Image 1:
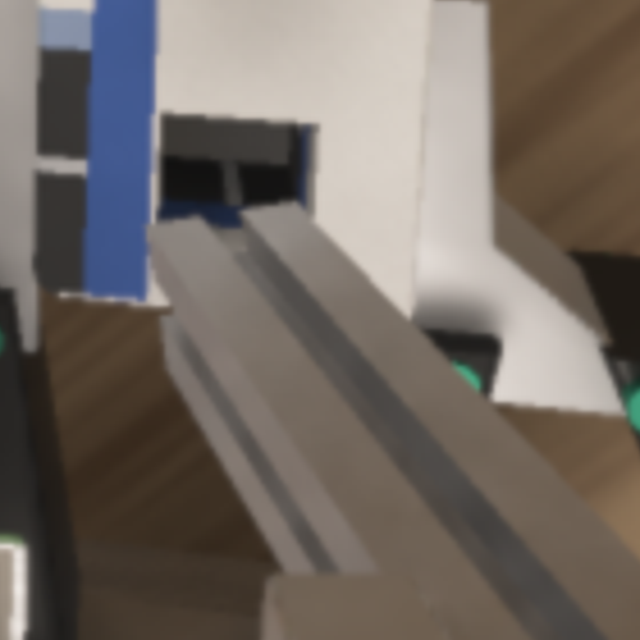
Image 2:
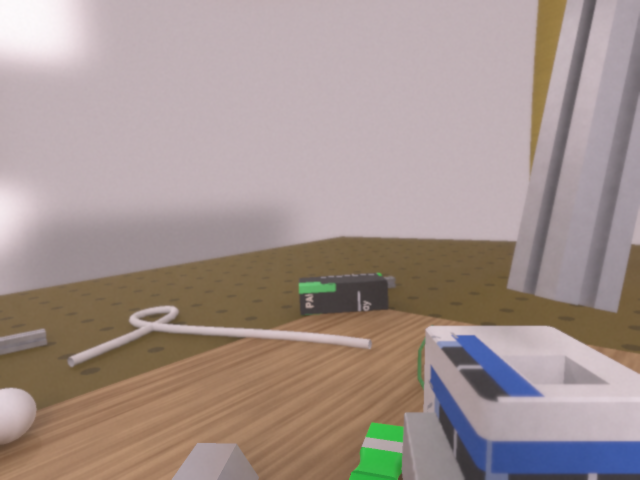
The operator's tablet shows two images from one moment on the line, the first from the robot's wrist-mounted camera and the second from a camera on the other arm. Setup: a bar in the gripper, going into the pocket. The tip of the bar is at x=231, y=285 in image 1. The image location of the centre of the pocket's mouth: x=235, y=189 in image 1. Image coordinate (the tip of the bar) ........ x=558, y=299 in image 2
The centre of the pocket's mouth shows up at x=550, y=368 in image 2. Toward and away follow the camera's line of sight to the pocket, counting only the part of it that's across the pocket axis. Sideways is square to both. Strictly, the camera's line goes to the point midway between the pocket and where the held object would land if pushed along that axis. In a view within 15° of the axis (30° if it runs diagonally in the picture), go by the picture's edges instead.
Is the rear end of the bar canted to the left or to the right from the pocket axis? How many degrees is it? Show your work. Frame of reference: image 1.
Leading end at x=231, y=285
30 mm back along its center line: x=390, y=498
If it were straight, that would be at x=262, y=538
The difference has a component of 133.1 px to the right
At about 20.72 px/mm, that's 133.1 / 20.72 = 6.4 mm
Its rear end leans asin(6.4 / 30) = 12° that way, so its leading end points to the left
Answer: 12° right

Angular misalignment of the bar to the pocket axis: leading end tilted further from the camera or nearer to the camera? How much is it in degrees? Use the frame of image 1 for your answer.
3° further

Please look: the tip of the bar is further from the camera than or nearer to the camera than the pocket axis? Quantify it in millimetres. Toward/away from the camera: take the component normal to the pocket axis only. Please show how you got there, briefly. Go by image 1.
Image 1: leading end at x=231, y=285, pocket at x=235, y=189
Image 2: leading end at x=558, y=299, pocket at x=550, y=368
Let g be the gap along the axis, d the offset away from image 1's camera, and s the offset to the right in image 1
s ≈ -1.1 mm
In image 1 it looks 6.2 mm out along the axis: 0.37 g + 0.93 d + 0.01 s = 6.2
In image 2 it looks 9.9 mm out along the axis: 0.94 g - 0.26 d + 0.22 s = 9.9
Solving: g = 11.4 mm, d = 2.1 mm
Answer: 2.1 mm further

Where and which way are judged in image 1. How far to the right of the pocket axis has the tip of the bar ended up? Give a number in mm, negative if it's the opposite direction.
-1.1

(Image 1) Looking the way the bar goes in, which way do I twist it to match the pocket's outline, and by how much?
Clockwise, 10°

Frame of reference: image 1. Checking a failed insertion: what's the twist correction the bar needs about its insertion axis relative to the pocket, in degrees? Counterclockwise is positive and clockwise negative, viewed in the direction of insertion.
-10°
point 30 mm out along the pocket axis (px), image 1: x=265, y=392
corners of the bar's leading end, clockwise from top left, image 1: x=144, y=225, x=295, y=201, x=317, y=346, x=167, y=369
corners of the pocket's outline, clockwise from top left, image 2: x=500, y=355, x=565, y=355, x=610, y=384, x=533, y=384
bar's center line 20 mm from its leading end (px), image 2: x=586, y=165
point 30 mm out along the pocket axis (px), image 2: x=561, y=172
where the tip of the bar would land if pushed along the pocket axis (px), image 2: x=553, y=374
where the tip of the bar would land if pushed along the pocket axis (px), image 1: x=222, y=217

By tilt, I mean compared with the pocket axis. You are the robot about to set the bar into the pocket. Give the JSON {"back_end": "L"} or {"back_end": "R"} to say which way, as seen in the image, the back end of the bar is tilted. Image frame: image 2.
{"back_end": "R"}

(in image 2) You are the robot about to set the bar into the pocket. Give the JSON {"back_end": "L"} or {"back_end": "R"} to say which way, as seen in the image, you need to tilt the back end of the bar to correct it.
{"back_end": "L"}

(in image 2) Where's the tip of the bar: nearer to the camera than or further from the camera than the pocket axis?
nearer

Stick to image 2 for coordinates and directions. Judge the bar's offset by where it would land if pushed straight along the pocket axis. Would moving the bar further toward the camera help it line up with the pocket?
No
